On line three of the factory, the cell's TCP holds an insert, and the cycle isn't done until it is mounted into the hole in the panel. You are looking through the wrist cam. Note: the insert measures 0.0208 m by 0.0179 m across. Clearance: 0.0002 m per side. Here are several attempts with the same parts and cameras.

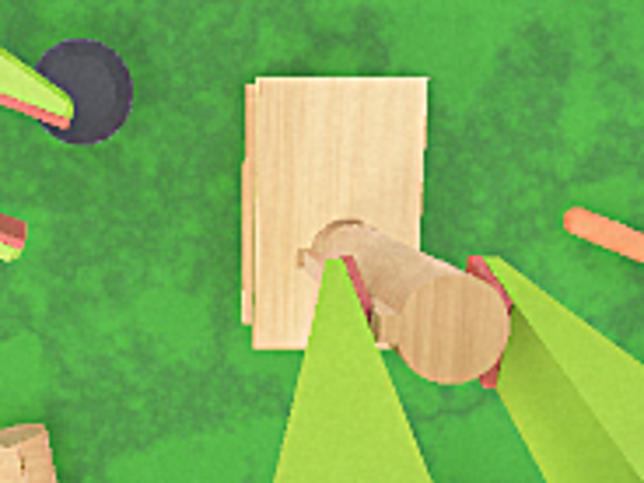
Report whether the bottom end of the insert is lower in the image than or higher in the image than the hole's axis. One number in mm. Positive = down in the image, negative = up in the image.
0
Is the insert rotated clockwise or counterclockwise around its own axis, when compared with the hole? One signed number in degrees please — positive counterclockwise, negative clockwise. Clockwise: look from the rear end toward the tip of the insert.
0
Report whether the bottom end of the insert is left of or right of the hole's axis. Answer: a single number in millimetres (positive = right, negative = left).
0

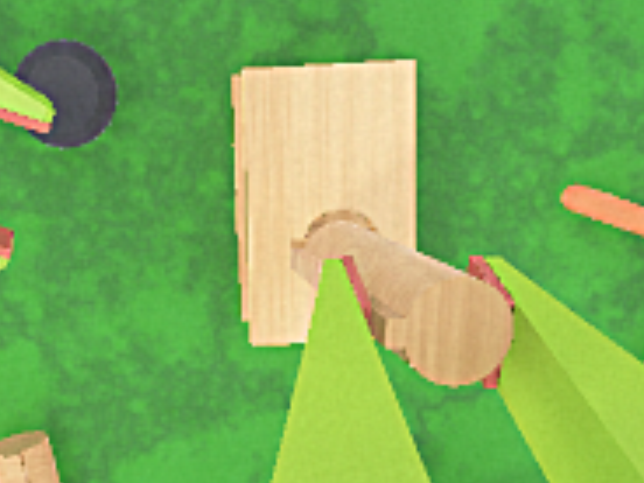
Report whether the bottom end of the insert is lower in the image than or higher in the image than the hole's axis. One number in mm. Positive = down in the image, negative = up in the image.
2
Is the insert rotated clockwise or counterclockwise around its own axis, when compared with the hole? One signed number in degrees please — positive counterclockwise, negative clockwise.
-3
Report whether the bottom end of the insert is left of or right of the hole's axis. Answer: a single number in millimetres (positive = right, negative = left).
-2

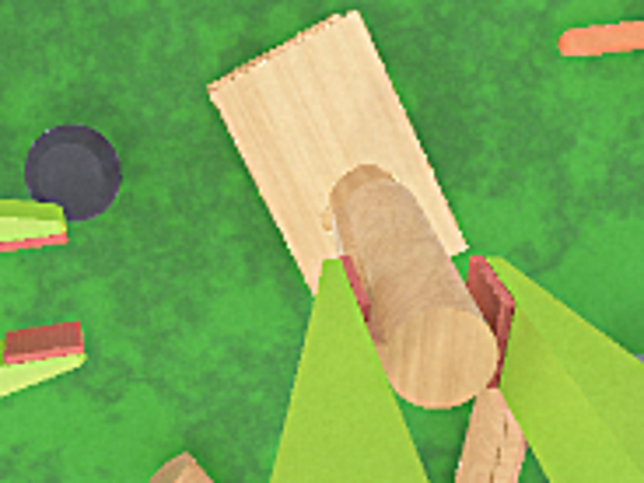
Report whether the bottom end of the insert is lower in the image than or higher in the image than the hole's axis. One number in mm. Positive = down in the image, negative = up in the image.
0
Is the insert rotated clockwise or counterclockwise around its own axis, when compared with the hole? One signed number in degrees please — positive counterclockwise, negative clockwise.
-28
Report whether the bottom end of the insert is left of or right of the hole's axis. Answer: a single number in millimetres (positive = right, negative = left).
0

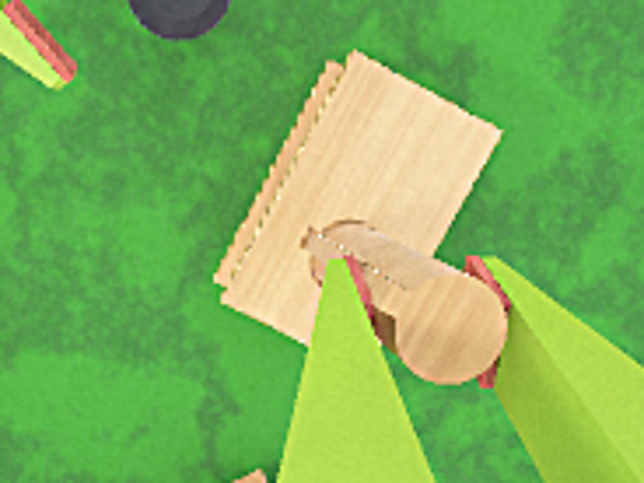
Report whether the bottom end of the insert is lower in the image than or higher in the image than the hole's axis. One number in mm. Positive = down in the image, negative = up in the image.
0
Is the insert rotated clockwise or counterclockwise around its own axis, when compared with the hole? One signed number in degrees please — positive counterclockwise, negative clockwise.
0
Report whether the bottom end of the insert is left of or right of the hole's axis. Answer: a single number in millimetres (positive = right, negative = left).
0

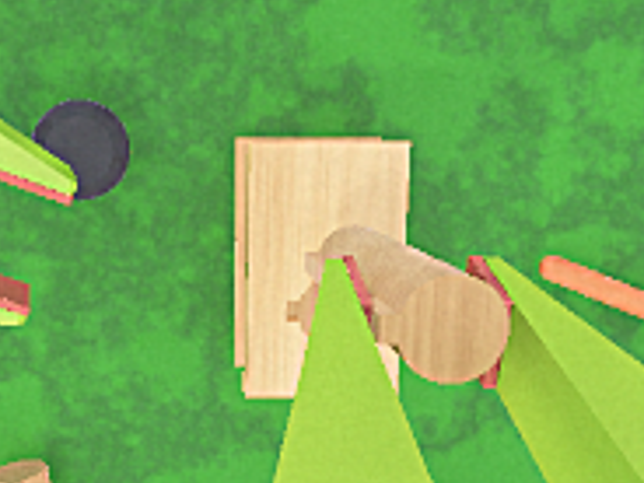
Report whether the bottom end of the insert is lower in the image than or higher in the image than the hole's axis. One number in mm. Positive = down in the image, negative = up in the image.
-16
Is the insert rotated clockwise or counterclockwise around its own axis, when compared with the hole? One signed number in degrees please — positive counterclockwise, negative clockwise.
0
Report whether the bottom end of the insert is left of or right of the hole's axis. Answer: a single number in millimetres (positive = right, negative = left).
1

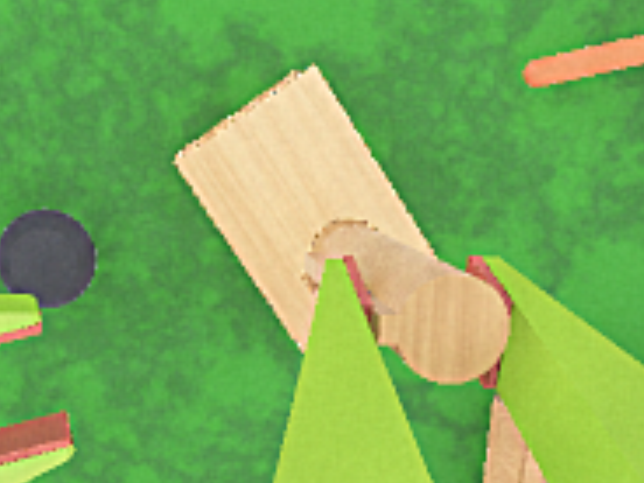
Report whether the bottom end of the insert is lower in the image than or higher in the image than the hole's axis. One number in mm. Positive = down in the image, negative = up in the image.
0
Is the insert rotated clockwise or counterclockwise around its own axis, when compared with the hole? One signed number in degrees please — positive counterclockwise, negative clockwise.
-34
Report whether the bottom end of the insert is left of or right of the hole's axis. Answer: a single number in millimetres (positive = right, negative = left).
0

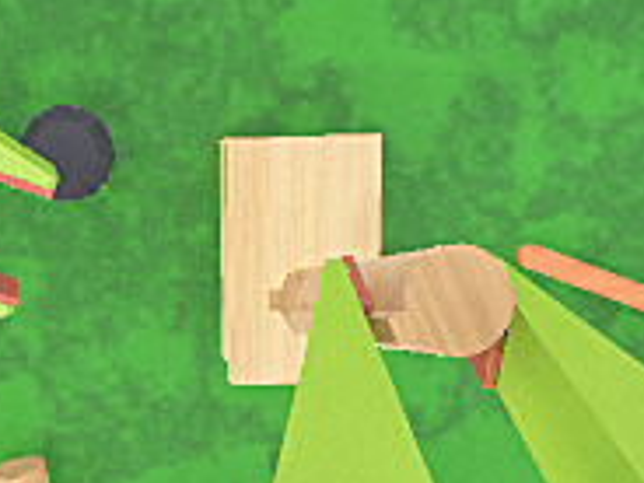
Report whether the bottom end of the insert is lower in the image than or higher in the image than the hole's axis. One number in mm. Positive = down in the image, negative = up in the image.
-4
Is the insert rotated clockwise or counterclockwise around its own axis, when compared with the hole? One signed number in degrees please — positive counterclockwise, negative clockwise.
23

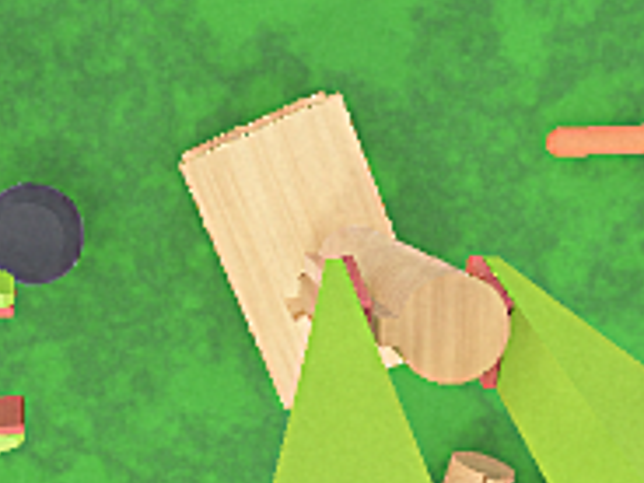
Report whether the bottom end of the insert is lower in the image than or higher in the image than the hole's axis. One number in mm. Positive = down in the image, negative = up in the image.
-8
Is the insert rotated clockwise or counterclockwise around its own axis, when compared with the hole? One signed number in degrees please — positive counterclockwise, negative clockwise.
-21
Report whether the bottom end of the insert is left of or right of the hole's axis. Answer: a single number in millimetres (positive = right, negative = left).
4
